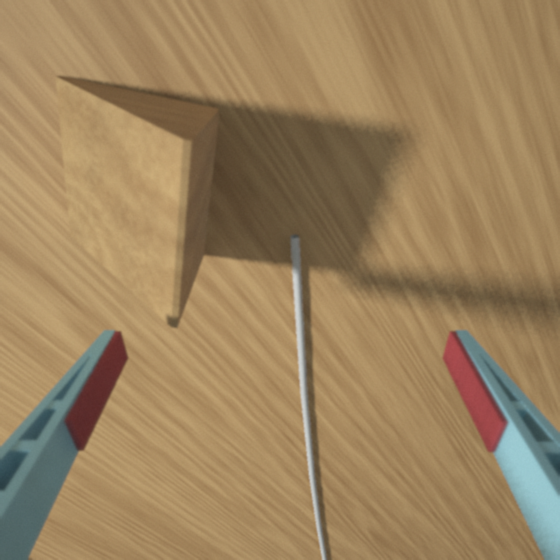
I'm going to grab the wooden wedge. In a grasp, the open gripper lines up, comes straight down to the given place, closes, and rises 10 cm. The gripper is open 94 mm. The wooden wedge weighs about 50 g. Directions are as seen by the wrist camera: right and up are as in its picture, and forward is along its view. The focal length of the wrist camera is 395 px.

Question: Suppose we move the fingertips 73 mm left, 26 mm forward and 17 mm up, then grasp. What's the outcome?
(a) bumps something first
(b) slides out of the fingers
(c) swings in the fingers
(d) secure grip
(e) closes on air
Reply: b

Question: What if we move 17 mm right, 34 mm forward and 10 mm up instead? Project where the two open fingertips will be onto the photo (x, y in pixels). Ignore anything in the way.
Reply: (204, 303) and (452, 303)

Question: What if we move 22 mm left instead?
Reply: (50, 344) and (370, 344)

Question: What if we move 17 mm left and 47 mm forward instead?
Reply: (128, 325) and (355, 325)

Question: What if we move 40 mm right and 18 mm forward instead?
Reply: (264, 335) and (542, 335)

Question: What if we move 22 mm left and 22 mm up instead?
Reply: (52, 270) and (371, 270)

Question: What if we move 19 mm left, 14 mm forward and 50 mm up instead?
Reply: (84, 185) and (370, 183)

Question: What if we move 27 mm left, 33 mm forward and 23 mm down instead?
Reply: (86, 389) and (335, 390)
